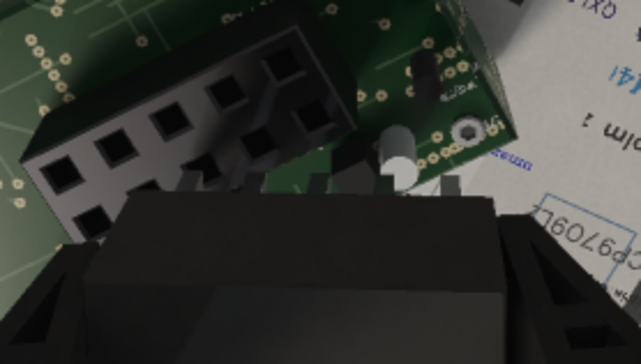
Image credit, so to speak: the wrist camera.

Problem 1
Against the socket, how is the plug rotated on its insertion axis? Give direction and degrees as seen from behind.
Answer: Clockwise 26.8°
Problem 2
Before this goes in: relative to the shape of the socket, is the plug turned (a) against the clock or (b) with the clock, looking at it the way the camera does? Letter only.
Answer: b
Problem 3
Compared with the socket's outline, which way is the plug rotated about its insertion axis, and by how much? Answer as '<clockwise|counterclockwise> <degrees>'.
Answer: clockwise 26.8
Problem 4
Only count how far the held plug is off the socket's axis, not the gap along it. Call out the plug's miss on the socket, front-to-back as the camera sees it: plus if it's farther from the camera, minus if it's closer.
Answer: +5 mm
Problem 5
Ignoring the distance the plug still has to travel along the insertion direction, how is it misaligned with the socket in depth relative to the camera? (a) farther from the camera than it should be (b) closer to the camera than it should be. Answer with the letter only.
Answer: a
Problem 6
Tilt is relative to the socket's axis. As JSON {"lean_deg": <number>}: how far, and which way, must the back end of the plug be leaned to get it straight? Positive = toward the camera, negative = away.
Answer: {"lean_deg": -5.6}
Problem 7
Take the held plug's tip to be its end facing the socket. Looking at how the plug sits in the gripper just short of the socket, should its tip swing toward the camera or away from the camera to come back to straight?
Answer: Its tip should swing 5.6° toward the camera.
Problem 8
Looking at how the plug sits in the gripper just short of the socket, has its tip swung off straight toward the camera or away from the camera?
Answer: Its tip has swung 5.6° away from the camera.
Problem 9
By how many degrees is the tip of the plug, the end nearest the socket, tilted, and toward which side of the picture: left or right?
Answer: 4.7° to the right
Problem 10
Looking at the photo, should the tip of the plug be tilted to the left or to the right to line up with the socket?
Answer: To the left.
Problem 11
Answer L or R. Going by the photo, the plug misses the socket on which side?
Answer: R
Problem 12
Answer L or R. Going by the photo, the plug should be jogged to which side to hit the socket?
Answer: L
